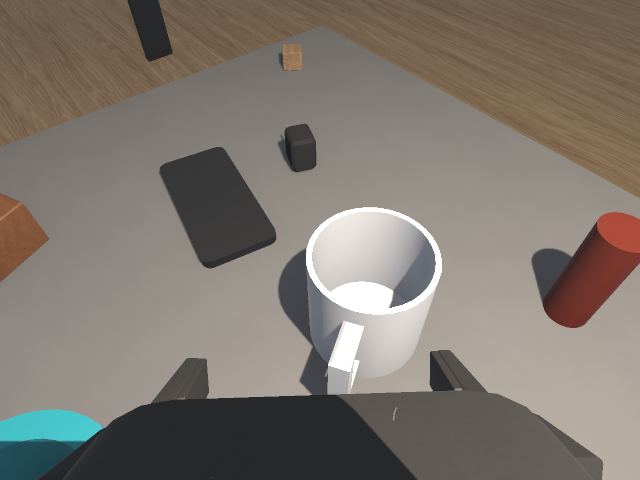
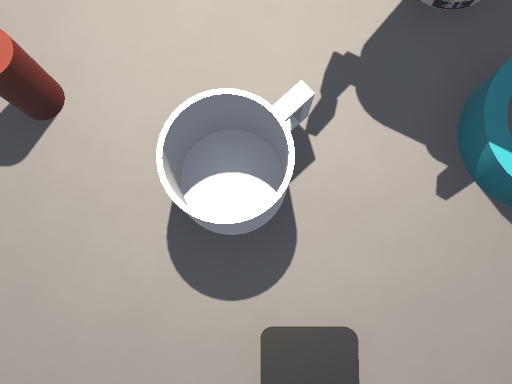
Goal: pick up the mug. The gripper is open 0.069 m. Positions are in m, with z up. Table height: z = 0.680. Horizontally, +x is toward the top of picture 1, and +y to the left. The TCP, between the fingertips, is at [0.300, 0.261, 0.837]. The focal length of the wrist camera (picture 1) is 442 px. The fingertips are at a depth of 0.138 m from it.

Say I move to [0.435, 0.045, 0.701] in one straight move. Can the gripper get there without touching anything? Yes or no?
No

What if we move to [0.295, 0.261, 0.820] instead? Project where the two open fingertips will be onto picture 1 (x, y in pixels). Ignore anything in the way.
[216, 411] and [422, 404]

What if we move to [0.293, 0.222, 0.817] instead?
[332, 419] and [537, 412]
